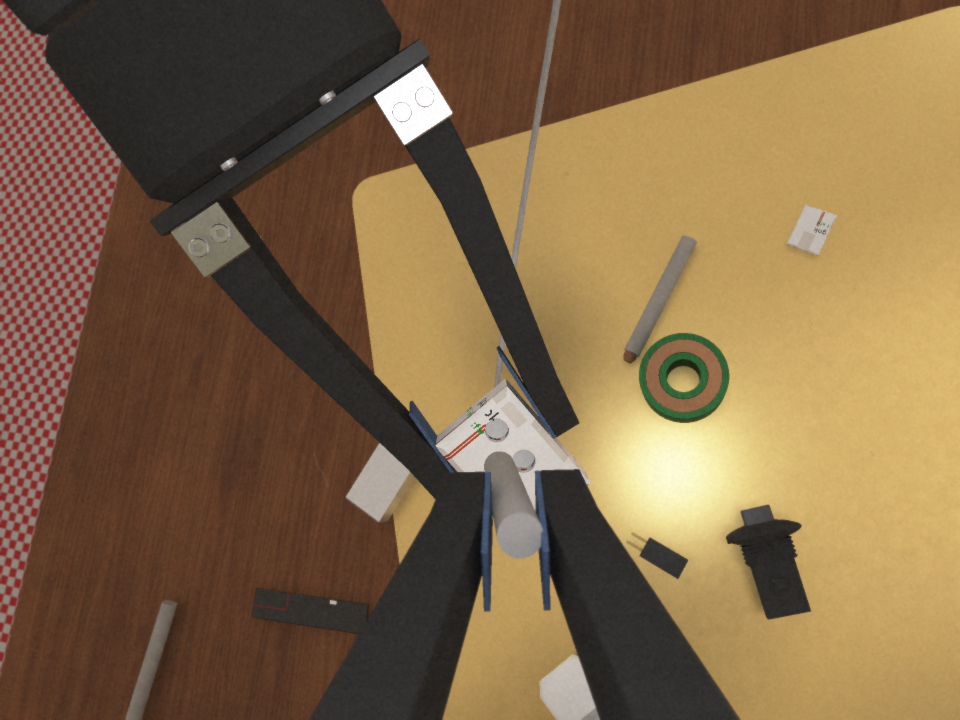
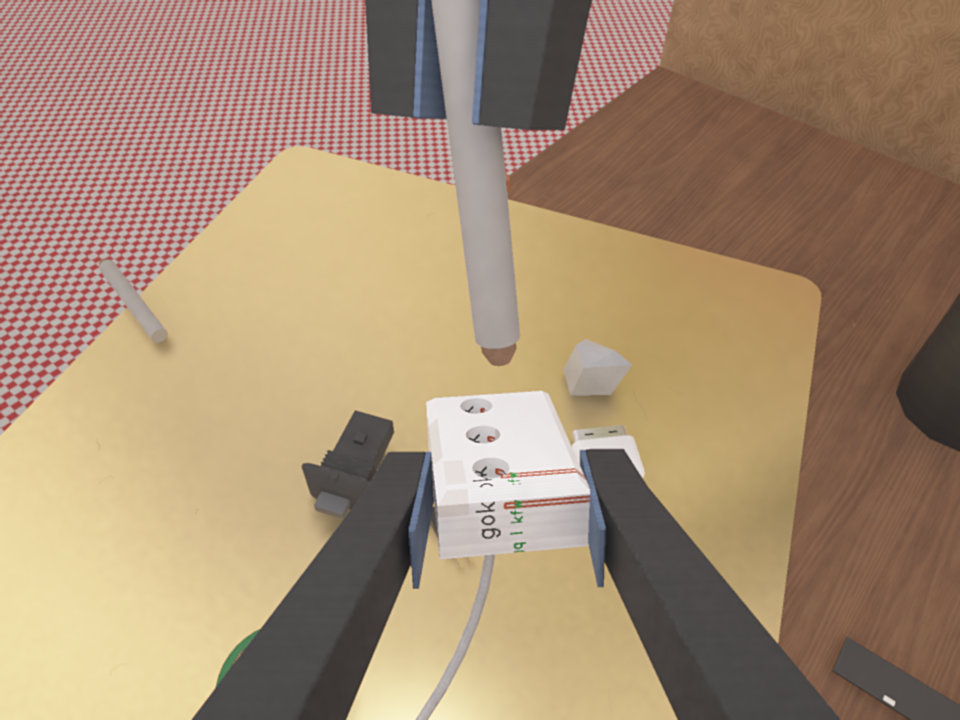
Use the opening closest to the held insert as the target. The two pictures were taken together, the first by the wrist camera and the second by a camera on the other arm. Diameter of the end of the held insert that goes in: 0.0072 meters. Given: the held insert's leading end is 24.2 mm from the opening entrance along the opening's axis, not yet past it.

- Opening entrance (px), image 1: [496, 430]
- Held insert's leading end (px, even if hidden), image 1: [498, 463]
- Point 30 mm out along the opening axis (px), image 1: [499, 457]
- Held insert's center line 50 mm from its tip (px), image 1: [510, 502]
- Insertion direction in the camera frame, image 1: [0.00, -0.17, 0.99]
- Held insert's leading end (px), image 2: [500, 360]
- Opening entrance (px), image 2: [490, 467]
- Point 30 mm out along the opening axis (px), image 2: [489, 340]
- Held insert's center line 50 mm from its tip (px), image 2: [472, 110]
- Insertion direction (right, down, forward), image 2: [0.01, 0.91, 0.42]
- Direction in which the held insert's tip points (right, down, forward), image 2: [0.11, 0.86, 0.50]
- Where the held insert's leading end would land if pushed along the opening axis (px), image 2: [500, 460]
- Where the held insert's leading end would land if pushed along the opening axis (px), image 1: [496, 441]

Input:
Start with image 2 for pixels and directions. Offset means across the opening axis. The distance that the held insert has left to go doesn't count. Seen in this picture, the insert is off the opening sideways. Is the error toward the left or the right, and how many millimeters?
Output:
Toward the right, 2.1 mm

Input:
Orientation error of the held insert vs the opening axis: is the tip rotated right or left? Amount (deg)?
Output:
Right, 5.3 deg

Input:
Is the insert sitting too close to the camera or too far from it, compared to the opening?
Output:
Too far

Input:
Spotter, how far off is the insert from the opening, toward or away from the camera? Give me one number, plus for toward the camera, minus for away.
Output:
-3.0 mm

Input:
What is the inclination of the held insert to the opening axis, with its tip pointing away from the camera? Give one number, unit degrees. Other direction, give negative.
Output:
5.2

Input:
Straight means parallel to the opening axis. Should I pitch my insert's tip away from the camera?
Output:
No.

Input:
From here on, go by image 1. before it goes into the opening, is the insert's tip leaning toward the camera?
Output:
no
